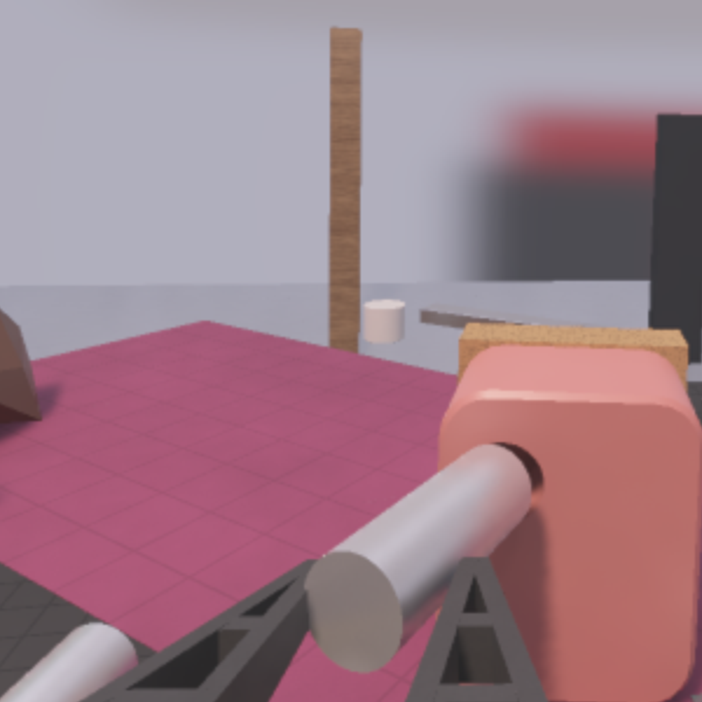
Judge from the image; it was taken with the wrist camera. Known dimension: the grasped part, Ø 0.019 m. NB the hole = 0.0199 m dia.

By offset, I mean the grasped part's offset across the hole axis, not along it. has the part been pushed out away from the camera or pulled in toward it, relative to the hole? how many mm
pulled in toward the camera, 1.4 mm

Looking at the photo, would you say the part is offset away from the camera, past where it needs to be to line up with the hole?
No

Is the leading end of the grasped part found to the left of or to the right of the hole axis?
left

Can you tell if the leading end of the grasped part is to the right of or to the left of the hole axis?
left

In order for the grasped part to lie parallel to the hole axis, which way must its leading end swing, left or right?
left
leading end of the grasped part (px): (492, 486)
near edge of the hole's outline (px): (510, 443)
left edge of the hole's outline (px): (460, 474)
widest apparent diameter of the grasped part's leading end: 87 px
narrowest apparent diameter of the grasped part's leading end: 72 px
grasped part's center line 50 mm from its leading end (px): (353, 609)
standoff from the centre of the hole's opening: 0.0050 m
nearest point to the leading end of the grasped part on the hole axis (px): (499, 494)
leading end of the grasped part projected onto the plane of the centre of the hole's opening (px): (495, 476)
